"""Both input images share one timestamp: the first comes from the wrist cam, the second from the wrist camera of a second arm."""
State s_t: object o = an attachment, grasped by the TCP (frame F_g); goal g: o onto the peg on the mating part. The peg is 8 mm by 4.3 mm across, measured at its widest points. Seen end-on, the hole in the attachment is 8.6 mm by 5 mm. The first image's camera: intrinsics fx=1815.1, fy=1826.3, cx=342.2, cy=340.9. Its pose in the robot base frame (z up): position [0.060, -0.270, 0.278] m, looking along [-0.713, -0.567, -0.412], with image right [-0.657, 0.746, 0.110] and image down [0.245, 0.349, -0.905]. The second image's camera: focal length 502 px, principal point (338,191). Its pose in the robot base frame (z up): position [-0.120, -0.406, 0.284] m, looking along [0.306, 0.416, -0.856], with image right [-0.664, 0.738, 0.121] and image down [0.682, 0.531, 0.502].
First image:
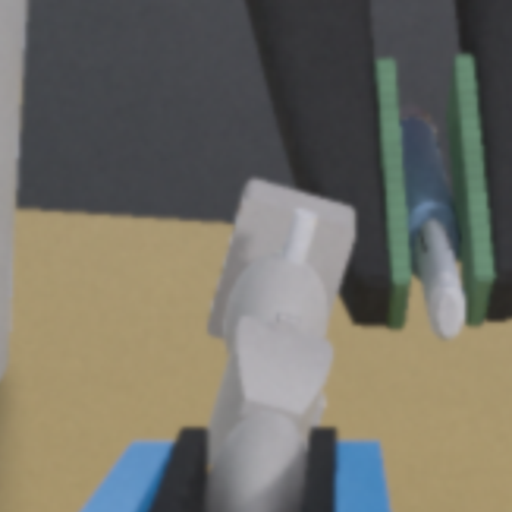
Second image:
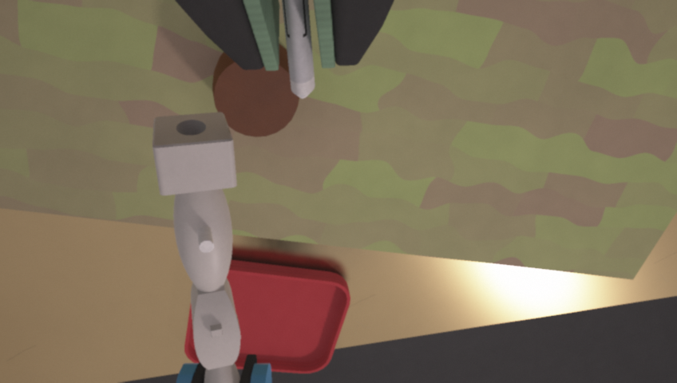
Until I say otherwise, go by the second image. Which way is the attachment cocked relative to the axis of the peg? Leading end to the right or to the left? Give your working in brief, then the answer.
Leading end at (191,127)
50 mm back along its center line: (218,348)
If it were straight, that would be at (237,321)
The difference has a component of 20.4 px to the left
At about 4.62 px/mm, that's 20.4 / 4.62 = 4.4 mm
Its tail end leans asin(4.4 / 50) = 5° that way, so its leading end points to the right
Final answer: Right
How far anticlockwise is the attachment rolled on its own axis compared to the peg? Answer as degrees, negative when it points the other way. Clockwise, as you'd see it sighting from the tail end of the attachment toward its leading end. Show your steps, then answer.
Across its leading end, its midline runs from (152,130) to (228,124)
Matched to the peg, that would run from (154,126) to (227,127)
So it's rolled about 18° clockwise
Final answer: -18
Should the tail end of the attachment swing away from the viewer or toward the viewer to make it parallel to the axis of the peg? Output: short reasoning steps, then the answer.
Leading end at (191,127)
50 mm back along its center line: (218,348)
If it were straight, that would be at (237,321)
The difference has a component of 24.8 px toward the viewer
At about 3.51 px/mm, that's 24.8 / 3.51 = 7.1 mm
Its tail end leans asin(7.1 / 50) = 8° that way, so its leading end points away from the viewer
Final answer: Away
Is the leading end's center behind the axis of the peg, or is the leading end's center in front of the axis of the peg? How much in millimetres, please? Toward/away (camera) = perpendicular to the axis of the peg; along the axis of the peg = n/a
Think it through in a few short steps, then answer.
The second image: leading end at (191,127), peg at (303,91)
The first image: leading end at (282,258), peg at (447,315)
Let g be the gap along the axis, d the offset away from the second image's camera, and s the offset to the right in the second image
s ≈ -20.6 mm
In the second image it looks 4.4 mm out along the axis: 0.92 g - 0.39 d - 0.05 s = 4.4
In the first image it looks -10.4 mm out along the axis: 0.48 g + 0.8 d + 0.36 s = -10.4
Solving: g = 1.7 mm, d = -4.7 mm
Final answer: In front, 4.7 mm
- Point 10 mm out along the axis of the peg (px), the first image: (457,357)
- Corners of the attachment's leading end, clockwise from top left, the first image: (248,176), (356,208), (315,338), (210,308)
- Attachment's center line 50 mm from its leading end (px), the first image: (263,431)
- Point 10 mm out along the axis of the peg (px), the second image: (307,139)
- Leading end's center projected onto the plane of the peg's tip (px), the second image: (189,118)
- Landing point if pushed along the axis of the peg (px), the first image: (282,252)
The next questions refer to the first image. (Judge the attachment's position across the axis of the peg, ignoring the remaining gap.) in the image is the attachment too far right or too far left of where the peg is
too far left
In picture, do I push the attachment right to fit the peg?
Yes
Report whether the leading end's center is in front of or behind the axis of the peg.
In front
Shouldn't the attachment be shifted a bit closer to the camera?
No
